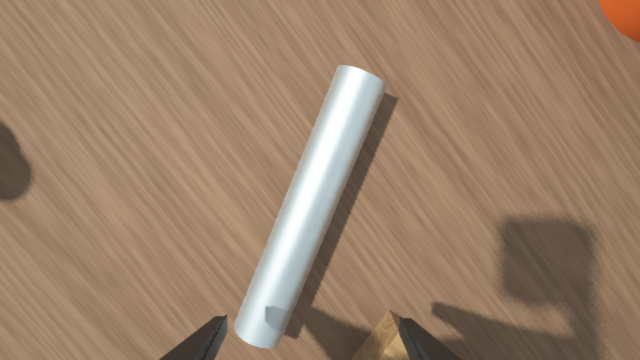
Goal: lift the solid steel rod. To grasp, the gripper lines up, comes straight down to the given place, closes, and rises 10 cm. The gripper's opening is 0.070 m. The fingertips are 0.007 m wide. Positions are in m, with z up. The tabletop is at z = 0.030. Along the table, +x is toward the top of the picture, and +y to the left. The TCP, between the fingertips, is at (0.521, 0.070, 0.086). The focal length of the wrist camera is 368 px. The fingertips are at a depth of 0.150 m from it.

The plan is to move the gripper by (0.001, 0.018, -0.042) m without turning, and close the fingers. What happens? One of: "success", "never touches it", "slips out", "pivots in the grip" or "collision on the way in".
pivots in the grip

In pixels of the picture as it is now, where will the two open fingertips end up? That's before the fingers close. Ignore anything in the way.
(211, 282) and (345, 284)

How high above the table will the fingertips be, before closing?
0.013 m
